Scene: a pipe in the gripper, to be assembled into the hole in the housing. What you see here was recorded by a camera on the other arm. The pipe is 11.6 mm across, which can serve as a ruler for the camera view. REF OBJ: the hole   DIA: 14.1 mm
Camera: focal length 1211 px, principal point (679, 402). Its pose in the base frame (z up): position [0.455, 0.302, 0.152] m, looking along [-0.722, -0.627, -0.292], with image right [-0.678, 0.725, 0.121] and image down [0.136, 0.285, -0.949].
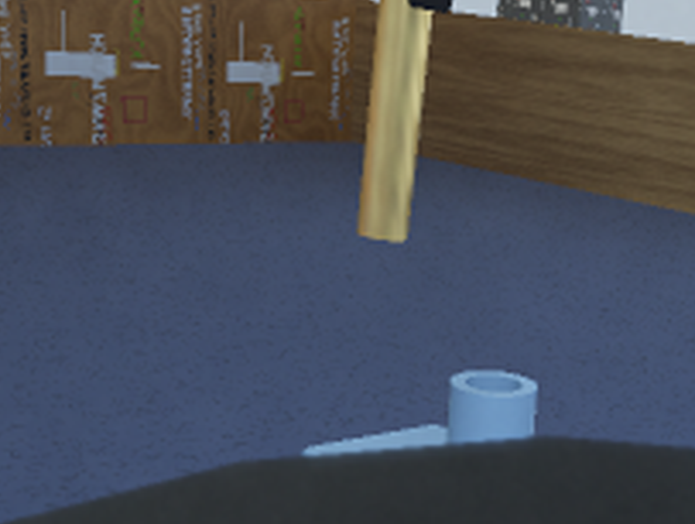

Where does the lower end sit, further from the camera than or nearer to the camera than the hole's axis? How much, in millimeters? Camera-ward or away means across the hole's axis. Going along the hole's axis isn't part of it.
Hard to tell from this view: somewhere between 7.0 mm nearer and 5.0 mm further. I'd look again from closer, or from another side.
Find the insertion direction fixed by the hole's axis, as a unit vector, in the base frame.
[0.00, 0.00, -1.00]
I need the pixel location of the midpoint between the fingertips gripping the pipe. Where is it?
(423, 9)
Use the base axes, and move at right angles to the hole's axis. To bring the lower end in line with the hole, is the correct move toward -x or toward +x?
-x
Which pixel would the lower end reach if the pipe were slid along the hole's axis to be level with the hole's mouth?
(375, 378)
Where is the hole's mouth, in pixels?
(494, 383)
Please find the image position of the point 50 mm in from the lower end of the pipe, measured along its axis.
(405, 13)
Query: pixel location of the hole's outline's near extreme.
(495, 391)
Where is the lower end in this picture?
(382, 235)
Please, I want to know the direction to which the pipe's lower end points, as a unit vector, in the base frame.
[0.04, -0.03, -1.00]
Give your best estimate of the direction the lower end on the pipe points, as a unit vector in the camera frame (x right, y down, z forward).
[-0.17, 0.95, 0.28]
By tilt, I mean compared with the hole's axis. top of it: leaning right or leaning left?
right
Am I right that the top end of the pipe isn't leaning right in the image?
No
